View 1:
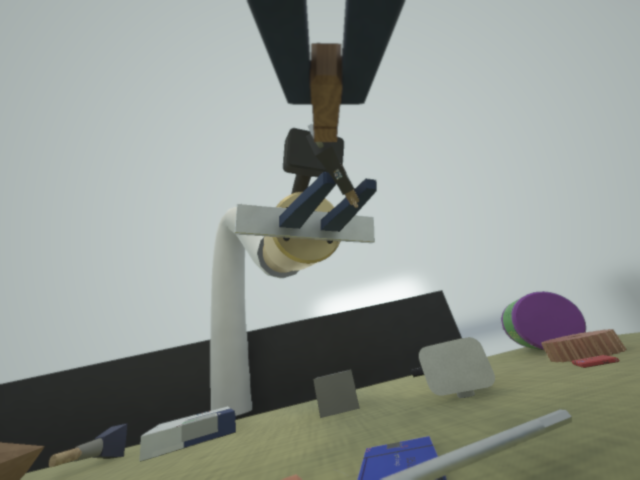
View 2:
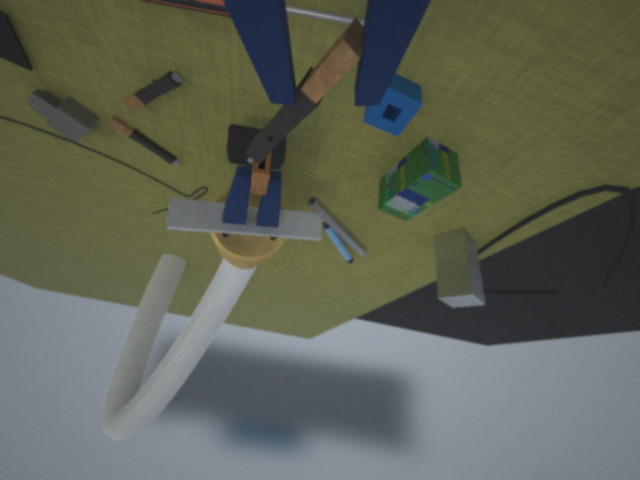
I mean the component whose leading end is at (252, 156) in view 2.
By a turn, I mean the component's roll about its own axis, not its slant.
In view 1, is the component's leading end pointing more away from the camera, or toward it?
Toward
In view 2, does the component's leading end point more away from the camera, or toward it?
Away
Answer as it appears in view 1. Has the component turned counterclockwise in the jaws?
Yes
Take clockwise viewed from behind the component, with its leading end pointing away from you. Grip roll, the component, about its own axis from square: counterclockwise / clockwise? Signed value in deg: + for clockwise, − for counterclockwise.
24
